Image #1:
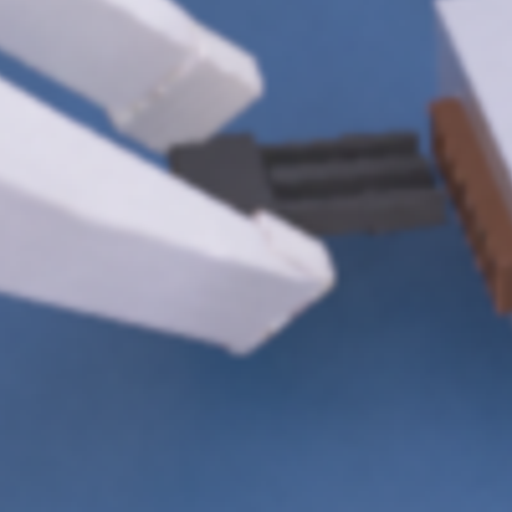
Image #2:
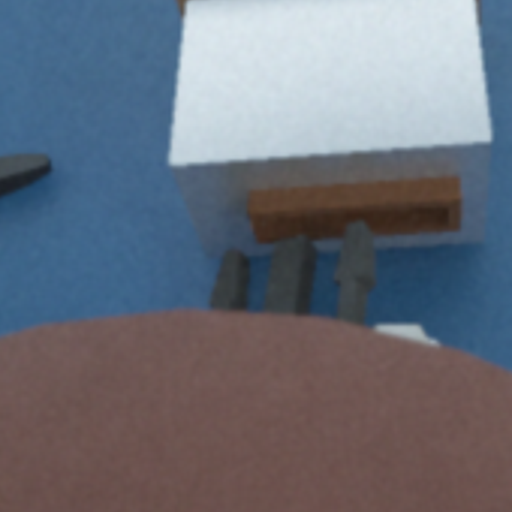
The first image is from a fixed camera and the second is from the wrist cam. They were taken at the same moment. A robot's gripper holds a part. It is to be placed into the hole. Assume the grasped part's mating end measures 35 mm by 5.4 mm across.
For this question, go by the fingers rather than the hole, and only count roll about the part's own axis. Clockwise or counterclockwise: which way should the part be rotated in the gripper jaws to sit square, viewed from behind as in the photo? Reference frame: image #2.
Clockwise

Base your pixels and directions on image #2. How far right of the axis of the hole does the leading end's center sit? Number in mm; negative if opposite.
-12

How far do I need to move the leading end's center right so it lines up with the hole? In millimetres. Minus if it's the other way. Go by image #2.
12

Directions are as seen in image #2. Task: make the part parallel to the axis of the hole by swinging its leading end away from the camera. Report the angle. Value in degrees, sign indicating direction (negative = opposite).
-1

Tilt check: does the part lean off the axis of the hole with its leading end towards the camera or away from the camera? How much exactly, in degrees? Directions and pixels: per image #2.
1° away

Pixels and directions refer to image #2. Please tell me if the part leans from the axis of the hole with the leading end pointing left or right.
right

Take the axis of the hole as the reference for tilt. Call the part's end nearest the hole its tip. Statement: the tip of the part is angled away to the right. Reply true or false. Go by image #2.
true

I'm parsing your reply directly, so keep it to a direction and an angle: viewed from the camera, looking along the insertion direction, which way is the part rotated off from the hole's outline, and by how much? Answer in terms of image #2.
counterclockwise 21°

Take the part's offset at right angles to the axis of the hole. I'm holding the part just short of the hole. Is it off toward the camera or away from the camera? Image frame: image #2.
It's off away from the camera.

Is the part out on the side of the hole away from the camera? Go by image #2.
Yes

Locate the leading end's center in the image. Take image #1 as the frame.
[431, 176]

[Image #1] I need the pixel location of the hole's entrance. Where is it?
[462, 206]

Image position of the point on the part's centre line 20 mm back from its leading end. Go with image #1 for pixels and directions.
[308, 187]

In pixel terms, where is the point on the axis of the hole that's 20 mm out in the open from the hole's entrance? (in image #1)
[340, 230]

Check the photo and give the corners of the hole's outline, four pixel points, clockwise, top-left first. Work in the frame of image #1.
[431, 119], [493, 265], [494, 296], [433, 150]

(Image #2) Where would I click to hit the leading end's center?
[297, 243]

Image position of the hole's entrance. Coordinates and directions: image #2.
[355, 222]

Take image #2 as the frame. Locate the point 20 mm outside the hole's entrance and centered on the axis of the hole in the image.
[357, 311]

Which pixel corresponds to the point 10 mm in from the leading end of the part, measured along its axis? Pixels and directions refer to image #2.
[290, 285]

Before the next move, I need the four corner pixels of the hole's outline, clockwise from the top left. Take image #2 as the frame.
[261, 218], [449, 206], [448, 226], [266, 237]

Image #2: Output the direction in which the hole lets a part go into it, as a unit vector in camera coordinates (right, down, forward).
[0.01, -0.85, 0.53]

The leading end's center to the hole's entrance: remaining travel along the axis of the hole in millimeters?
2 mm

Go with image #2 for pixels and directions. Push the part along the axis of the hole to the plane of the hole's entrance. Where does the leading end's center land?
[297, 235]

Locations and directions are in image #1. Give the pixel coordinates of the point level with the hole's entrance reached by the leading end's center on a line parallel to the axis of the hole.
[443, 173]

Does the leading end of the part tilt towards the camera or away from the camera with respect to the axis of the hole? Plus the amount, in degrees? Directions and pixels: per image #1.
3° towards

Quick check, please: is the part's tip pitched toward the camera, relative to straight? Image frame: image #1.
Yes
